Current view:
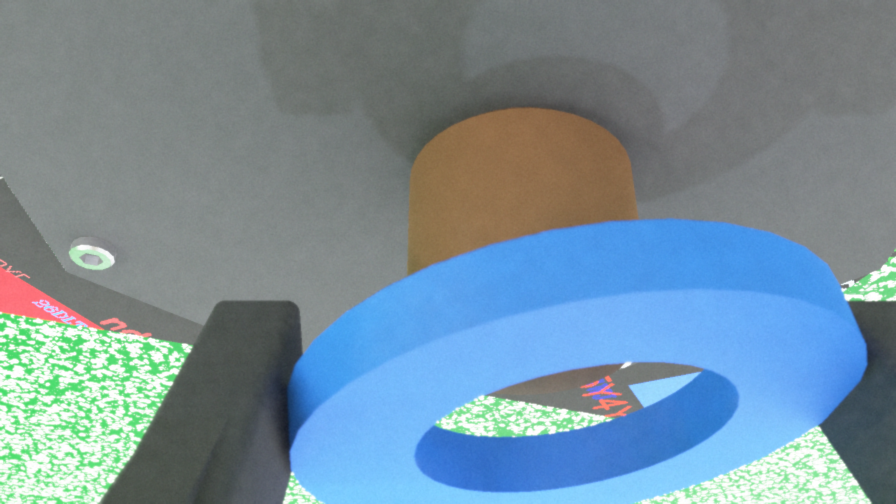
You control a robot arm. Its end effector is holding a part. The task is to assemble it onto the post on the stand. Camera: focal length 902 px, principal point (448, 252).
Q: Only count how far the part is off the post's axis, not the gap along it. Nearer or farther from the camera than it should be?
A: nearer
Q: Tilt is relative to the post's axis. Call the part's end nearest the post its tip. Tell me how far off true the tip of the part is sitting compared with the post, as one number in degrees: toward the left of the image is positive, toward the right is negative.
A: 8°
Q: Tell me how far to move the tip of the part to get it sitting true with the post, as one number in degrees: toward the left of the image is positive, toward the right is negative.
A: -8°
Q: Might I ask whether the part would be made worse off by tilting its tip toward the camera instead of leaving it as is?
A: Yes
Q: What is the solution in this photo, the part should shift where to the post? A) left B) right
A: A
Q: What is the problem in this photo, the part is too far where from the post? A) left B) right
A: B
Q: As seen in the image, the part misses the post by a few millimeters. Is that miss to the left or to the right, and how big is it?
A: To the right, 3.0 mm
